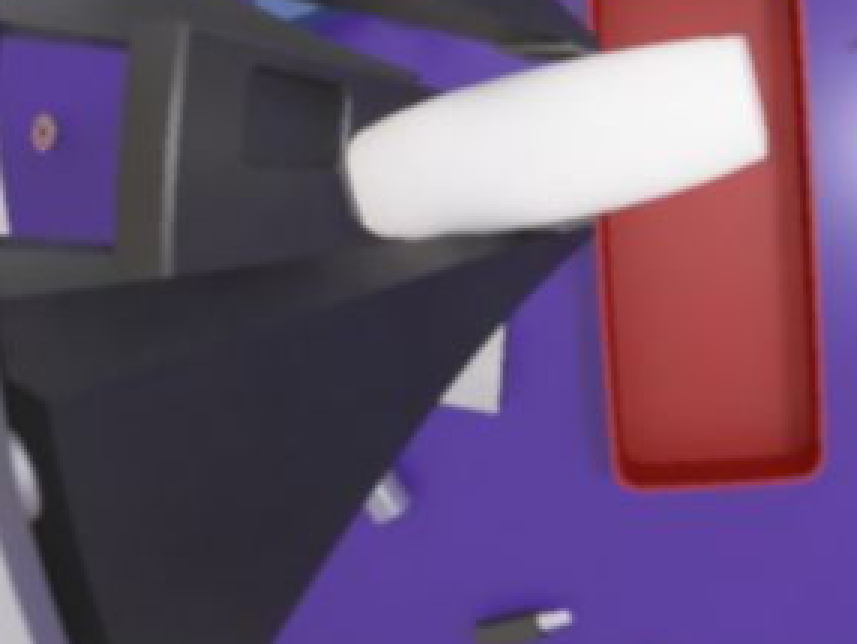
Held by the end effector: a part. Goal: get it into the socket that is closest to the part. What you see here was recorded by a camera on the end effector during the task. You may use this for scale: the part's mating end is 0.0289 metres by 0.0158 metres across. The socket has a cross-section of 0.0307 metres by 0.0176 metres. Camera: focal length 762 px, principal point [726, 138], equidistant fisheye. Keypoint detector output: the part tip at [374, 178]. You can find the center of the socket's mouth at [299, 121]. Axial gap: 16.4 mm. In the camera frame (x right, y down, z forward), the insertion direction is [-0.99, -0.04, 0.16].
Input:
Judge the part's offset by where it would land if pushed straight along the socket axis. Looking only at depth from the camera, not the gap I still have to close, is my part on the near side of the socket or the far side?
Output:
It's on the far side.

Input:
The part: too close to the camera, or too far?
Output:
Too far

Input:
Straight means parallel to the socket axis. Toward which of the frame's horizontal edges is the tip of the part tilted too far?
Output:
Toward the bottom edge

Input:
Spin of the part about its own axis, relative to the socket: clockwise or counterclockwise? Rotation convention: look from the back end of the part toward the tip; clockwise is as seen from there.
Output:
counterclockwise

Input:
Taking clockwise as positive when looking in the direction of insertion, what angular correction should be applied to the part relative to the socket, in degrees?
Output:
13°

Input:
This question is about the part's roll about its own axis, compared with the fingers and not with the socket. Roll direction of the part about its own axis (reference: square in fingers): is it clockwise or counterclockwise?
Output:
counterclockwise

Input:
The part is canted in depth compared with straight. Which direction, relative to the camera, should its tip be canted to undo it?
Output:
Away from the camera

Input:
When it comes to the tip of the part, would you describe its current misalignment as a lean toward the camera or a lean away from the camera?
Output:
Toward

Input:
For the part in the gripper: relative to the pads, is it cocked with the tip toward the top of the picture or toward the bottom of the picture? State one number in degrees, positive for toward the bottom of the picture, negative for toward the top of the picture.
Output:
14

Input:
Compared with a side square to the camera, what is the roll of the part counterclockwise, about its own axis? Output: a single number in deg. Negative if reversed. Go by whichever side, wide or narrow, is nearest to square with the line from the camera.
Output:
4

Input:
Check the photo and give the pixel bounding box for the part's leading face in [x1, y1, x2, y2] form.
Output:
[336, 139, 407, 222]

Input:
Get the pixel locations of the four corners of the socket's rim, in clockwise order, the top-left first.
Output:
[251, 64], [349, 86], [342, 169], [242, 162]

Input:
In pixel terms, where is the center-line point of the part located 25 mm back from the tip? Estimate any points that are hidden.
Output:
[490, 150]

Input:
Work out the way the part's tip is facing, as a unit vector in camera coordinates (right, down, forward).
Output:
[-0.97, 0.21, 0.09]

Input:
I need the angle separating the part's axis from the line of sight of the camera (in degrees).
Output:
59

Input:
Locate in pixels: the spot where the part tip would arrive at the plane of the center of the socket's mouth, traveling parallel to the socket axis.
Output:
[310, 172]

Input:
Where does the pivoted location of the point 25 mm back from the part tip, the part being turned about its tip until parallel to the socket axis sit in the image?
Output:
[488, 187]

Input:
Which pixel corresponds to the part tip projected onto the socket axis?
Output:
[364, 124]

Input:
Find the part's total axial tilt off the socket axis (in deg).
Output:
15
